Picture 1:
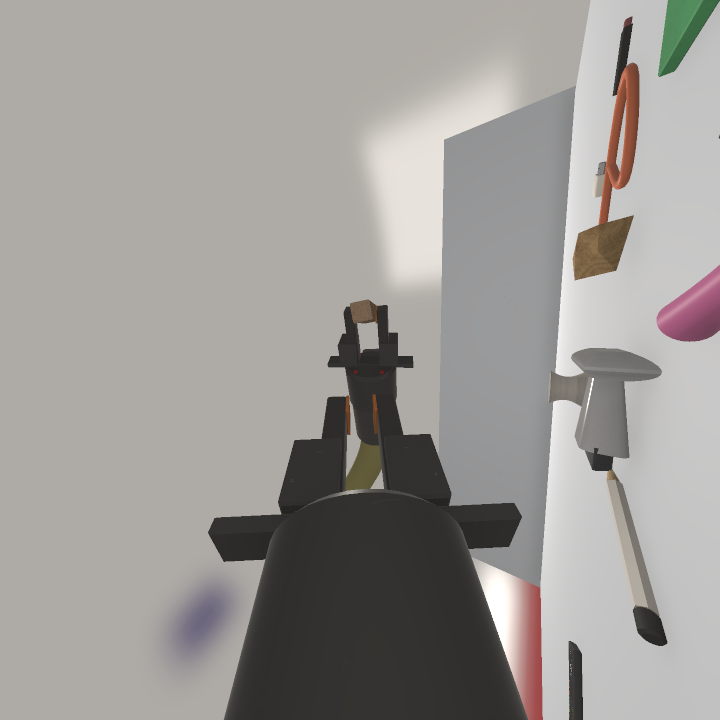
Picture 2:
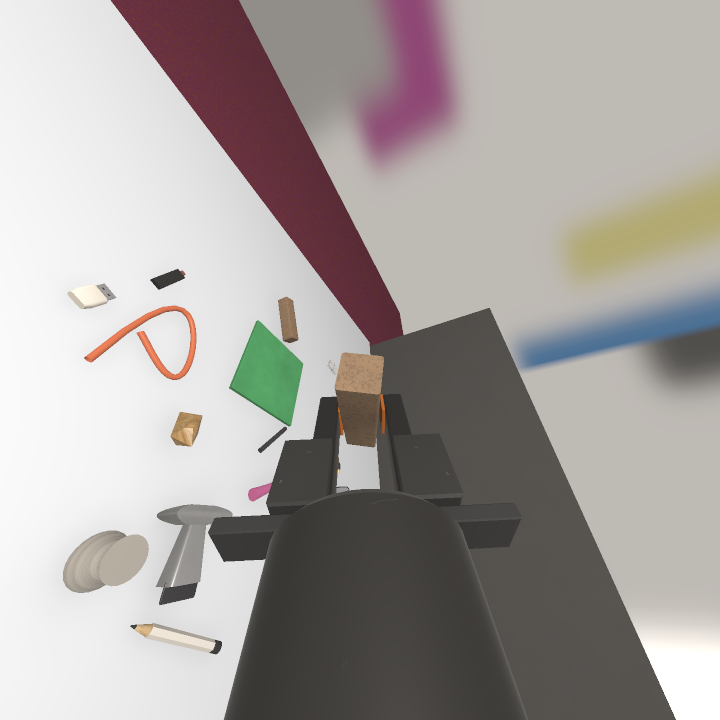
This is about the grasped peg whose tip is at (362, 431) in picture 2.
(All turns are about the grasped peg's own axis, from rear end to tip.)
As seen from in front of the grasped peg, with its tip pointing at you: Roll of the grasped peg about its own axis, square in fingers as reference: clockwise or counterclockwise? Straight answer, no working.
Counterclockwise

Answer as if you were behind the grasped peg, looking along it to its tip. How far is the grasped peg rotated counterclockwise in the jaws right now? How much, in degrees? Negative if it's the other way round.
-10

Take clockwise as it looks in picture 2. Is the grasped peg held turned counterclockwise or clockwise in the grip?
Clockwise

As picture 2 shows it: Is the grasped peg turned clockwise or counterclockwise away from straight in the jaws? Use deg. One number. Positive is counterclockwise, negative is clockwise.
-10
